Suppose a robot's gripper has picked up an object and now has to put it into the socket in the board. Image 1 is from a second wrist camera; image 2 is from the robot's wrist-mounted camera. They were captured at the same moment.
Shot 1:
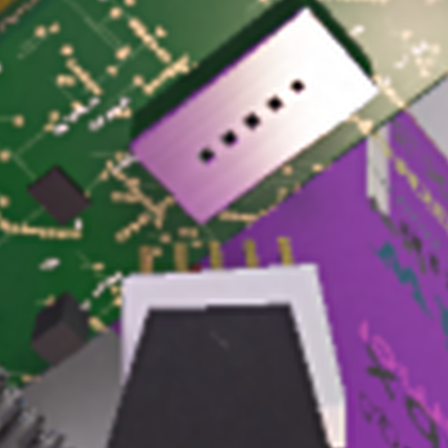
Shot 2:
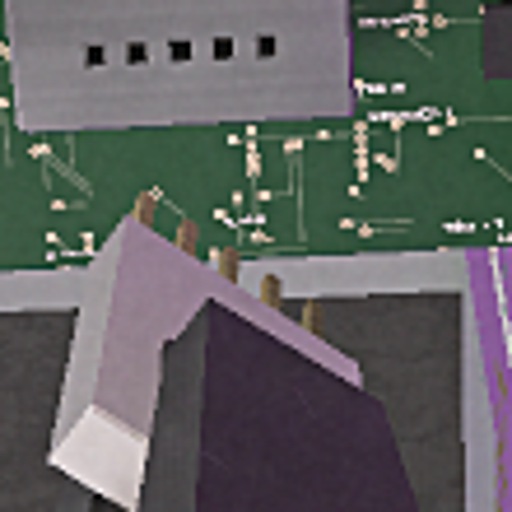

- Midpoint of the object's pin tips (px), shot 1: [214, 246]
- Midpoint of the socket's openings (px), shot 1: [252, 121]
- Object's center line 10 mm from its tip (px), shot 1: [220, 298]
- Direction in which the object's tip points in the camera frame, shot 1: [-0.04, -0.33, 0.94]
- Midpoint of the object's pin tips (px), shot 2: [229, 254]
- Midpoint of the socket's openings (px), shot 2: [180, 50]
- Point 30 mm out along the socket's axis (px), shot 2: [174, 234]
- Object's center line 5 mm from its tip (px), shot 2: [226, 288]
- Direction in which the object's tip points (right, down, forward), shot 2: [0.07, -0.28, 0.96]
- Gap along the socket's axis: 29.1 mm
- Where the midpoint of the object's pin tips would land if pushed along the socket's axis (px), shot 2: [227, 74]
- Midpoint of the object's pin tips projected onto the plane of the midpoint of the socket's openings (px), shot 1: [215, 126]
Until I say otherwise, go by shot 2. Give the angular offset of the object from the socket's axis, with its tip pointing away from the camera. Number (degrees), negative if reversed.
3
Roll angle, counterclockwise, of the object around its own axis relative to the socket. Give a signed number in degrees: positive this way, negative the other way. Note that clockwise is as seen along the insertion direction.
-38
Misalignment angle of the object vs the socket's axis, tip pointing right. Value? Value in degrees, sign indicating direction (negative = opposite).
2
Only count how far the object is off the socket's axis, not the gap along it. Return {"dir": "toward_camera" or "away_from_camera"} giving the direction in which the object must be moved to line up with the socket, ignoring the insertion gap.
{"dir": "toward_camera"}
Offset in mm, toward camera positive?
-2.0 mm
